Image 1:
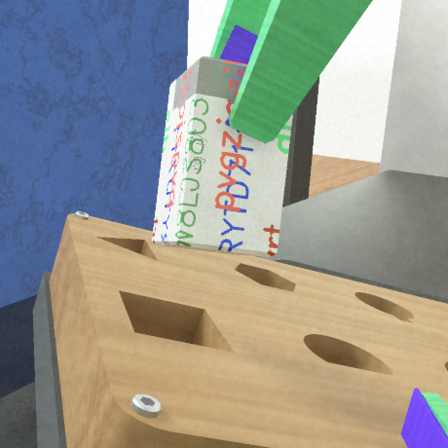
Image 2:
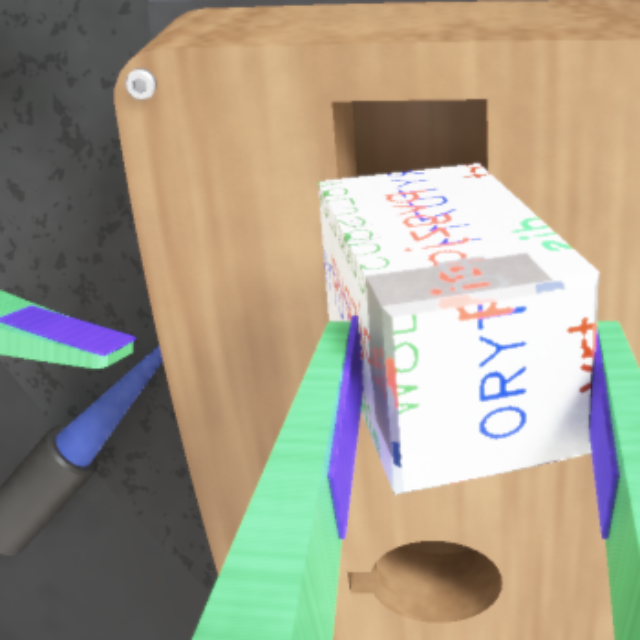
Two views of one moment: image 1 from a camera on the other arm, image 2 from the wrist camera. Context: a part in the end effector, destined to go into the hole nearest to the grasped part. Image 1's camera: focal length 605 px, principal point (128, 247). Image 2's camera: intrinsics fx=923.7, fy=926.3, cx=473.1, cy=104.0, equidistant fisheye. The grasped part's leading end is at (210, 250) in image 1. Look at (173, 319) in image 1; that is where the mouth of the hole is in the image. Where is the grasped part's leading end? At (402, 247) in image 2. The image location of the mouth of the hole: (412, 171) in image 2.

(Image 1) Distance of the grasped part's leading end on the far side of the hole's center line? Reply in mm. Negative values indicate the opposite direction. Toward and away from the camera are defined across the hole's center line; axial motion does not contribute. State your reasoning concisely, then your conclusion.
Image 1: leading end at (210, 250), hole at (173, 319)
Image 2: leading end at (402, 247), hole at (412, 171)
Let g be the gap along the axis, d the offset away from image 1's camera, and s the offset to the right in image 1
s ≈ 3.0 mm
In image 1 it looks 18.1 mm out along the axis: 0.94 g + 0.35 d = 18.1
In image 2 it looks 0.0 mm across the axis (right is positive): 0.98 d - 0.2 s = 0.0
Solving: g = 19.0 mm, d = 0.6 mm
Answer: +0.6
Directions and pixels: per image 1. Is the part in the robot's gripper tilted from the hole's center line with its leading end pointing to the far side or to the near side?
Near side
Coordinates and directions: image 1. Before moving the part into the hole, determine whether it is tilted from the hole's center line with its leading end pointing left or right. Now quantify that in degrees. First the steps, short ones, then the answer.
Leading end at (210, 250)
30 mm back along its center line: (224, 124)
If it were straight, that would be at (253, 126)
The difference has a component of 27.8 px left
At about 4.39 px/mm, that's 27.8 / 4.39 = 6.3 mm
Its back end leans asin(6.3 / 30) = 12° that way, so its leading end points right
Answer: Right, 12°
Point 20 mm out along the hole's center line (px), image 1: (198, 243)
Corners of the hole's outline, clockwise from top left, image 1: (118, 290), (204, 309), (234, 352), (134, 332)
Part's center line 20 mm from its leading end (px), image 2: (440, 306)
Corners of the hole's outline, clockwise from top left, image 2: (331, 101), (487, 99), (489, 237), (342, 239)
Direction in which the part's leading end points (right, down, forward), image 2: [-0.31, -0.23, 0.92]
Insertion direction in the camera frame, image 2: [0.00, -0.35, 0.94]
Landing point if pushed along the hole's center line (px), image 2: (410, 189)
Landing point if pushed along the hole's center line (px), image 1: (185, 322)
